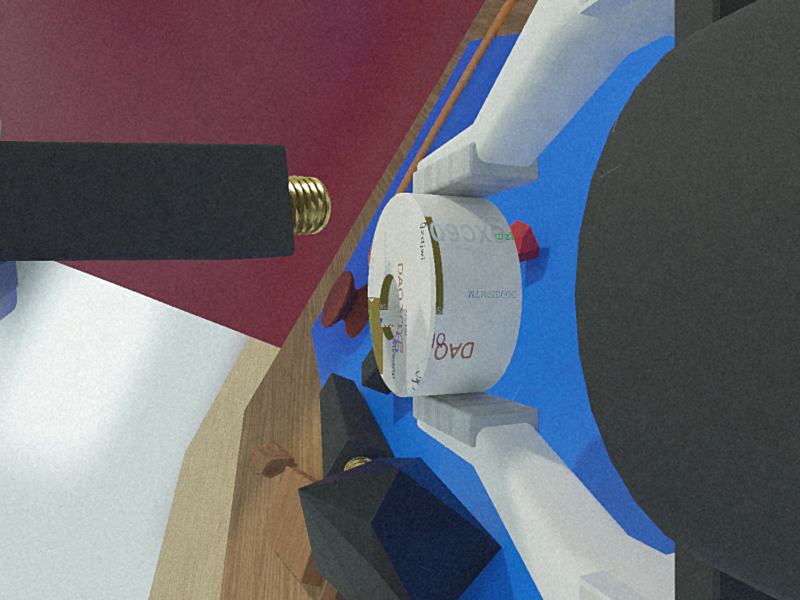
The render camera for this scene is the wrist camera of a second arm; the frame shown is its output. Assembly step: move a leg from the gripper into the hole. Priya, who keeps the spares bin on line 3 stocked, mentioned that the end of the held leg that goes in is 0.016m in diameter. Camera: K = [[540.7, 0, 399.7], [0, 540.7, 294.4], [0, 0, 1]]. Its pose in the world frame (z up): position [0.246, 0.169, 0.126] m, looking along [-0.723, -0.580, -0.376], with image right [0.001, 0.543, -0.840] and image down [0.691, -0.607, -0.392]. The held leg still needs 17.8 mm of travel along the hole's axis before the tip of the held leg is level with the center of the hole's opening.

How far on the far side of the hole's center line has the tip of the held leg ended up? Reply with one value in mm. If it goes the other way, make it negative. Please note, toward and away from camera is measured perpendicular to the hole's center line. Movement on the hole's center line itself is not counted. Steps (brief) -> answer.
Tip at [313, 205], hole at [389, 307]
Gap along the axis ≈ 17.8 mm
Pushed straight in, it lands at [374, 209]
Its miss has a component of 16.2 px away from the camera
Scale that way ≈ 1.05 px/mm
Offset = 16.2 / 1.05 = 15.4 mm
=> 15.4
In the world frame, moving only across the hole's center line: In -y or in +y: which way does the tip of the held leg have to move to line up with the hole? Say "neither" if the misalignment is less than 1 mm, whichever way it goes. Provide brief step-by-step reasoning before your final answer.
Move down in the image ≈ 26.8 mm, along [0.64, -0.66, -0.40]
Move away from the camera ≈ -15.4 mm, along [-0.73, -0.68, -0.05]
y: 26.8 × -0.66 + -15.4 × -0.68 = -7.2 mm
=> -y
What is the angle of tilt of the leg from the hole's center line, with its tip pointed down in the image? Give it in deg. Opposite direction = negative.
-5
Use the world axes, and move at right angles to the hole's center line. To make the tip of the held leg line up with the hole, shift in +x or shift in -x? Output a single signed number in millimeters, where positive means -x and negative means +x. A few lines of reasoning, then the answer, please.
Move down in the image ≈ 26.8 mm, along [0.64, -0.66, -0.40]
Move away from the camera ≈ -15.4 mm, along [-0.73, -0.68, -0.05]
x: 26.8 × 0.64 + -15.4 × -0.73 = 28.4 mm
=> -28.4
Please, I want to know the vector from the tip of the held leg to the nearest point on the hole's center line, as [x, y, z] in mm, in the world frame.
[28.4, -7.2, -9.8]
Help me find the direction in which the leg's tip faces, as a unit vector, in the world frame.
[-0.62, -0.01, -0.78]
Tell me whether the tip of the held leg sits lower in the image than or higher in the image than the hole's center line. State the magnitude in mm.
higher, 26.8 mm
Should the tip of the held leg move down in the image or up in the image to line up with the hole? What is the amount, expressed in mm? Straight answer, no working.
down, 26.8 mm
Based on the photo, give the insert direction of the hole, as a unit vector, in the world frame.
[-0.23, 0.33, -0.92]
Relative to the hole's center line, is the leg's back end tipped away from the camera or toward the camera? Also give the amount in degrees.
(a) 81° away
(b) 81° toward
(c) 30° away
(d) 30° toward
d
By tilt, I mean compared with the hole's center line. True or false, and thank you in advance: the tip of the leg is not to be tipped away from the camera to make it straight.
True
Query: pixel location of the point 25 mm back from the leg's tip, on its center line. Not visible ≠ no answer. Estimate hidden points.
[233, 205]
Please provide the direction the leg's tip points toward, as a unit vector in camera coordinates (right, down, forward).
[0.65, -0.12, 0.75]
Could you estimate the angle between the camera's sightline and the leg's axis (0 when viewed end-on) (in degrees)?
50°
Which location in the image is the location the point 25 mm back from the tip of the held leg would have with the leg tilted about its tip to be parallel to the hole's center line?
[217, 200]
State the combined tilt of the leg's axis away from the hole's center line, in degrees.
31°
